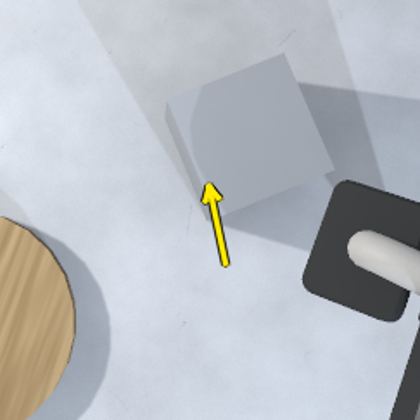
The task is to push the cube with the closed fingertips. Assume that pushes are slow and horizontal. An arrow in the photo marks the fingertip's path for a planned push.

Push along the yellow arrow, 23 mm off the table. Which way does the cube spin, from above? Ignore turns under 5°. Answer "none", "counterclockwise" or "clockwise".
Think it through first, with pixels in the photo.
The push goes from [225, 264] to [209, 186].
In the photo, it goes mostly up.
The center of mass is at [243, 142].
The push's line passes left of the center of mass.
Pushing up, left of the center of mass, turns it clockwise.
Answer: clockwise
